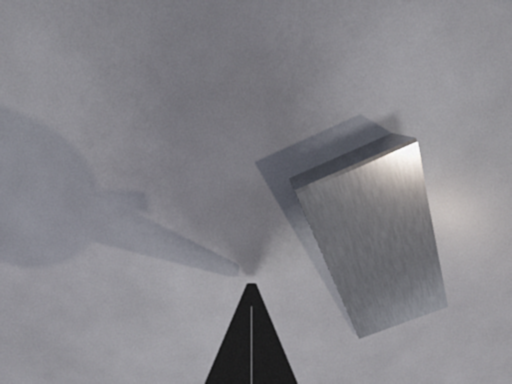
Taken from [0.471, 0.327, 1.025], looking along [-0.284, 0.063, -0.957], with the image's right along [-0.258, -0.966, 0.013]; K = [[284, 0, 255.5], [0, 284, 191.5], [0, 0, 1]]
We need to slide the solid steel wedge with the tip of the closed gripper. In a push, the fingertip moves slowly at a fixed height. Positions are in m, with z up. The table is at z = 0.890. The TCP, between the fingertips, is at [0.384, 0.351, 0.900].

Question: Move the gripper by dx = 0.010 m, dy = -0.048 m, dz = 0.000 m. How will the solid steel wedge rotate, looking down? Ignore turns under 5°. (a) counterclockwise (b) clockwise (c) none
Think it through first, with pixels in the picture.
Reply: The push goes from [251, 288] to [340, 249].
In the picture, it goes mostly right.
The center of mass is at [370, 230]. Projected to the push's height, it's at [373, 233].
The push's line passes through the center of mass.
Pushing right, through the center of mass, slides it with almost no turn.
Answer: c
